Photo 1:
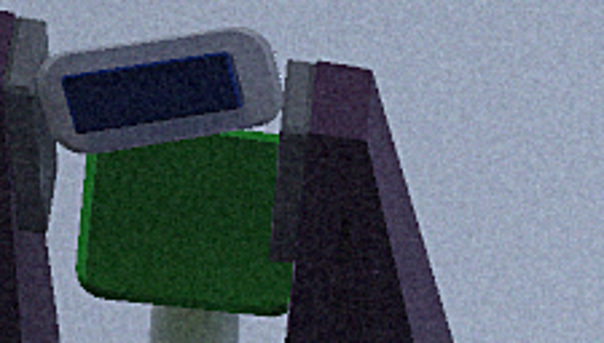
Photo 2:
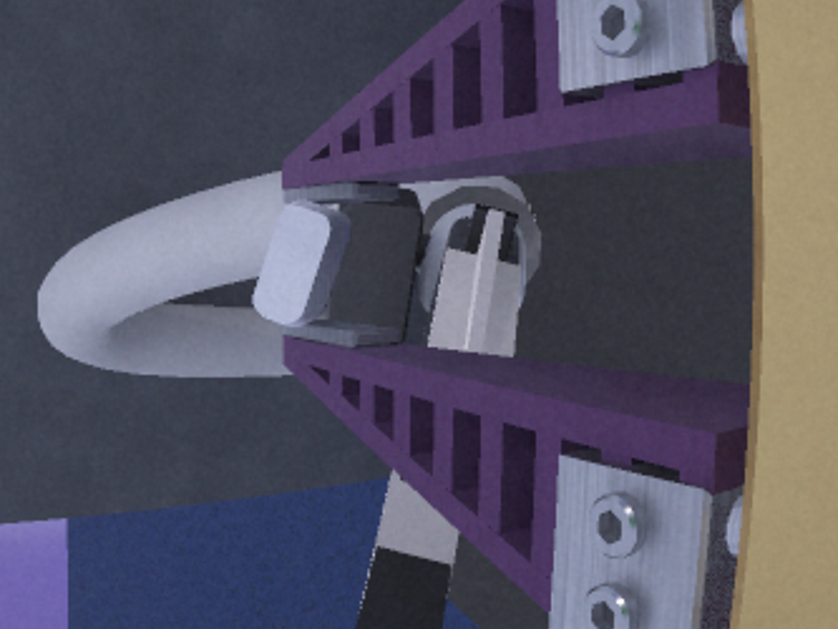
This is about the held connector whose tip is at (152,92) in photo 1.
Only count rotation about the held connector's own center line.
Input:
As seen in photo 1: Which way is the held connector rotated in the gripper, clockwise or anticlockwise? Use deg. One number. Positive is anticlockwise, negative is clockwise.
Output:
18.8
